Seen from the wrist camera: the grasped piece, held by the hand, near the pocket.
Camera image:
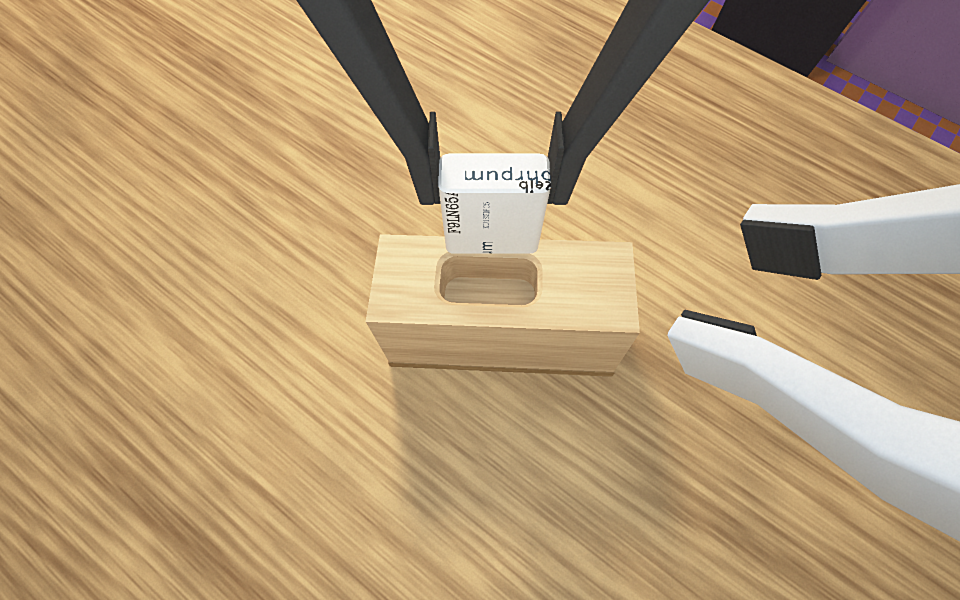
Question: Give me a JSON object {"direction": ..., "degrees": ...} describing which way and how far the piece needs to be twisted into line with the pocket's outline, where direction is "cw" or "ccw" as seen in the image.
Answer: {"direction": "cw", "degrees": 3}
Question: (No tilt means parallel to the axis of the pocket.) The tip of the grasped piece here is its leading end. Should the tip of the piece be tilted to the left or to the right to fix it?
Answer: The tip should be tilted to the right.
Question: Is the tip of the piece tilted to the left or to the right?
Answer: The tip is tilted to the left.
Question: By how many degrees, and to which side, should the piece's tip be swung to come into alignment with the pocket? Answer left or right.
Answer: 2 degrees, right
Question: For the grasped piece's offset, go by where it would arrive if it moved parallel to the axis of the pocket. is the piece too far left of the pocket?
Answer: no
